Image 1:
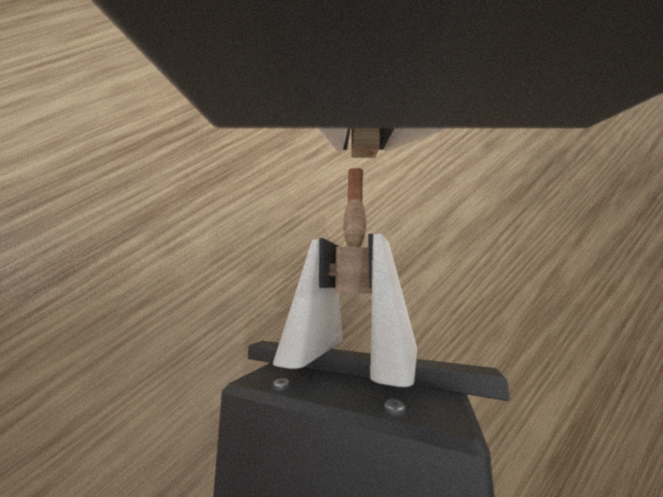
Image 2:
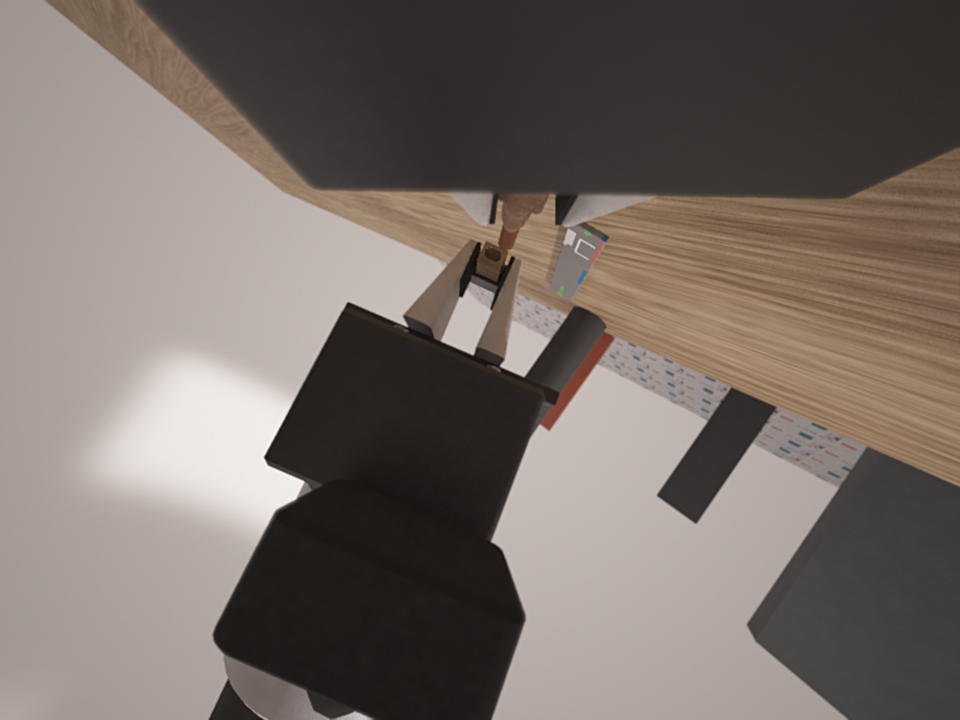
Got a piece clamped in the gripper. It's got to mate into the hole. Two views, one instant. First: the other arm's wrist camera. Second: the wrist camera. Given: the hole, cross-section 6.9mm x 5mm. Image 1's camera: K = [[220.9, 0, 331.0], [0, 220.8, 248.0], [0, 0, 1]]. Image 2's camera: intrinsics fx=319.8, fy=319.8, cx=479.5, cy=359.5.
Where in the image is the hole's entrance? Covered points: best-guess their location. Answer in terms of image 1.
(364, 153)
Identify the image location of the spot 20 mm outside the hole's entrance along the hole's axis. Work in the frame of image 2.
(499, 225)
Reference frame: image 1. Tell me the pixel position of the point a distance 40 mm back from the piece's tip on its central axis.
(353, 268)
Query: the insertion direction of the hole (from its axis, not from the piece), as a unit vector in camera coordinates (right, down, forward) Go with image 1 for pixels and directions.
[0.00, -1.00, 0.03]
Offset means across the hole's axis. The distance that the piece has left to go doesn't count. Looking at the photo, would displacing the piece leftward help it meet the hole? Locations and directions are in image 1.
No
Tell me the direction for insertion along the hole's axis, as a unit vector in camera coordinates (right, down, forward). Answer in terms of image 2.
[-0.06, 0.15, 0.99]
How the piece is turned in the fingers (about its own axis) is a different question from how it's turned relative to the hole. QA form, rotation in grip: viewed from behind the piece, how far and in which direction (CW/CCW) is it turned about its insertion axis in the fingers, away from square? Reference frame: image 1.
20° CW
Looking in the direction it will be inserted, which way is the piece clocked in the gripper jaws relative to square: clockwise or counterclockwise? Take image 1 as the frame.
Clockwise
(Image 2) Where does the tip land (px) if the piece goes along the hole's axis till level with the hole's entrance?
(503, 251)
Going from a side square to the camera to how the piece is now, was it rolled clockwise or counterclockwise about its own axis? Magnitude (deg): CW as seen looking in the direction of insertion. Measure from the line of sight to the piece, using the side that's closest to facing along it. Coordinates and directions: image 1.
Hard to tell from this view: somewhere between 23 degrees clockwise and 9 degrees counterclockwise. A closer look or another angle would help.
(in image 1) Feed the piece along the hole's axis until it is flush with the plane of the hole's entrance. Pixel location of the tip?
(355, 156)
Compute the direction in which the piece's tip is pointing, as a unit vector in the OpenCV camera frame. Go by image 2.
[-0.08, 0.16, 0.98]
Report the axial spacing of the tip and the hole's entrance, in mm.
5.4 mm
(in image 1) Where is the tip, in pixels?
(355, 169)
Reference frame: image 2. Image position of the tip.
(505, 244)
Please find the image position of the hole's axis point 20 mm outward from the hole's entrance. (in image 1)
(364, 204)
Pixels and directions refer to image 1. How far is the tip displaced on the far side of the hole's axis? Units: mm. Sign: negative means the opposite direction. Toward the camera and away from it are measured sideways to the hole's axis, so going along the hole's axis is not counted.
2.4
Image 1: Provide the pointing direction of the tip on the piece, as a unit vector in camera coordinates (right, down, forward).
[0.02, -1.00, 0.01]
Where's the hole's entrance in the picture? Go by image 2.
(493, 254)
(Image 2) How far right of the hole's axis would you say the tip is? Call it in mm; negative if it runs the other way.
3.7
